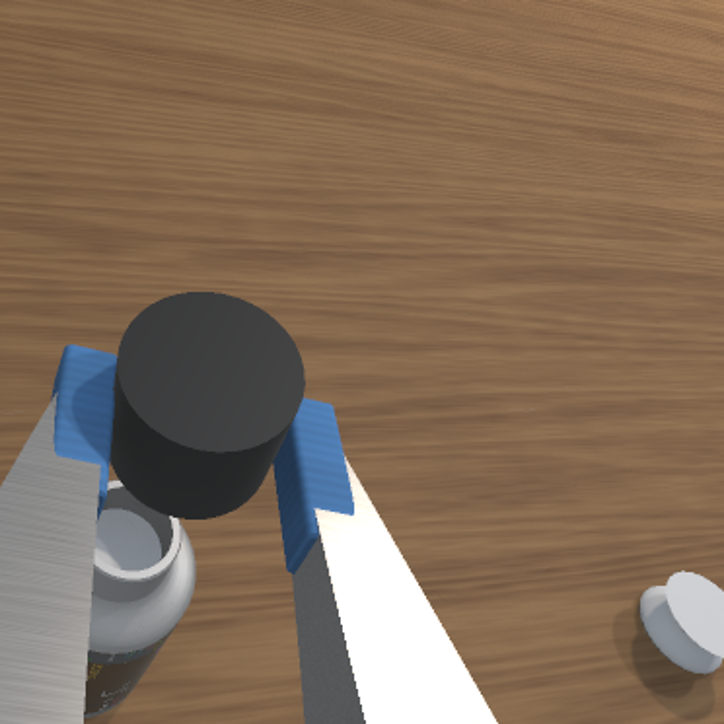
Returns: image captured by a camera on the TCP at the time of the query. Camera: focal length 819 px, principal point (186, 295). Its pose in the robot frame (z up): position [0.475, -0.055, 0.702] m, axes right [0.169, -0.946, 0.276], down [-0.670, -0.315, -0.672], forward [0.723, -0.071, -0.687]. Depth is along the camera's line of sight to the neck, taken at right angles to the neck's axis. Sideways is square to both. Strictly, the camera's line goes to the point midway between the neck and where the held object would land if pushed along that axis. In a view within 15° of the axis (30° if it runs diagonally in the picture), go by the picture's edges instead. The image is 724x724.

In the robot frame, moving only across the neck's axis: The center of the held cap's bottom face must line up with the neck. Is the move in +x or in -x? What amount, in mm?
+x, 6.1 mm
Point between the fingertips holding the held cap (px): (196, 394)
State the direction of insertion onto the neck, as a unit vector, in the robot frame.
[0.00, 0.00, -1.00]
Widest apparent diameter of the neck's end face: 107 px
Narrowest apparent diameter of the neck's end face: 95 px
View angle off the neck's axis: 30.6°
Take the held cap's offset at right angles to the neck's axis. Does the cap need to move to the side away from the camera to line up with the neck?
Yes
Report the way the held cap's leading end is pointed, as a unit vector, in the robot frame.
[0.13, -0.11, -0.99]
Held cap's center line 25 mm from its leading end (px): (212, 366)
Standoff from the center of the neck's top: 45.5 mm
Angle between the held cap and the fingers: 74.8°
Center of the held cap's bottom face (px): (189, 441)
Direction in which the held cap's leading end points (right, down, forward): [-0.14, 0.61, 0.78]
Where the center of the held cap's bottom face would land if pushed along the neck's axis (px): (132, 554)
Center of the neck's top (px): (128, 527)
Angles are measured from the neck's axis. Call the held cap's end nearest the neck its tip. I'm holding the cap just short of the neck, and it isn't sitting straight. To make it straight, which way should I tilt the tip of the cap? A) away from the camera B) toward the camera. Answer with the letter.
B
